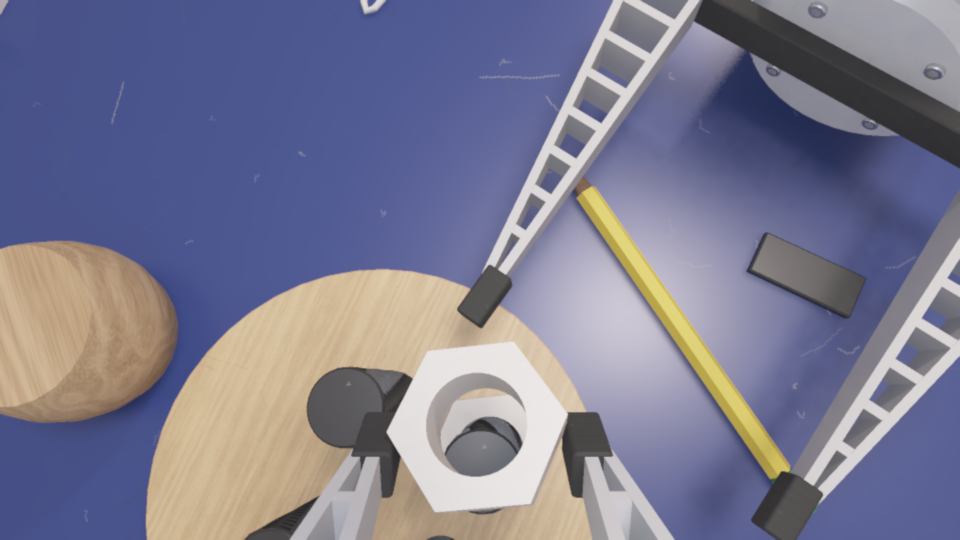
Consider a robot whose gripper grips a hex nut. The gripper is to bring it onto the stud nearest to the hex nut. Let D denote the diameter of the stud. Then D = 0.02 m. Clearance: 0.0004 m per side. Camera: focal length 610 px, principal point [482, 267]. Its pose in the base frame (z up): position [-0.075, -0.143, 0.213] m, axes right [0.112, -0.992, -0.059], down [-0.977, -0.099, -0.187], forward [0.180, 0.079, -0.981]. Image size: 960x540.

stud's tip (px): [481, 471]
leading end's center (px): [485, 433]
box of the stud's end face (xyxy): [442, 431, 520, 512]
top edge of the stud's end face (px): [481, 431]
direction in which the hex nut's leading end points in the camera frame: [0.12, 0.38, 0.92]
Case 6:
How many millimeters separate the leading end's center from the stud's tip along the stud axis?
Unclear from nearly end-on: roughly 2 to 18 mm. A side view would help.
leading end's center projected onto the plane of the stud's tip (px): [486, 432]
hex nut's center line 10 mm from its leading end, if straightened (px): [482, 437]
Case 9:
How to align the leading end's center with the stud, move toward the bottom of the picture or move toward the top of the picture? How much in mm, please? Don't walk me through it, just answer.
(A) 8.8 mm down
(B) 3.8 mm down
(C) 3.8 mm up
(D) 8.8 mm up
A
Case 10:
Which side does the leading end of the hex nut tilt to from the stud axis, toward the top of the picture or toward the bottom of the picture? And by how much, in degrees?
down, 12 degrees
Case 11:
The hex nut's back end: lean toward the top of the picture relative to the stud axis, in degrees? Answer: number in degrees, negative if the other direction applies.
12
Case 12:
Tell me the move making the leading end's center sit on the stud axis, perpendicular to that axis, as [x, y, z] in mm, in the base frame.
[-8.9, 0.2, 0.0]
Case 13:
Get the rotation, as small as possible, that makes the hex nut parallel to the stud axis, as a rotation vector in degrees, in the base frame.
[5, -11, 0]
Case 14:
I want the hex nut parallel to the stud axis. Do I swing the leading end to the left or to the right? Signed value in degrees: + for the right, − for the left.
-3
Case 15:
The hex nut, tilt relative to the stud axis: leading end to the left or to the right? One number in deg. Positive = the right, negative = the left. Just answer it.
3
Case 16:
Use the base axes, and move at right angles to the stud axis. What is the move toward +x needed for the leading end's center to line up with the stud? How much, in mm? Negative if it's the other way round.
-8.9
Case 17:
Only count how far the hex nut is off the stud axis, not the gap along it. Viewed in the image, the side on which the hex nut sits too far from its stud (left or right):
Right
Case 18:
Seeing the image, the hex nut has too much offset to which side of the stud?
The right
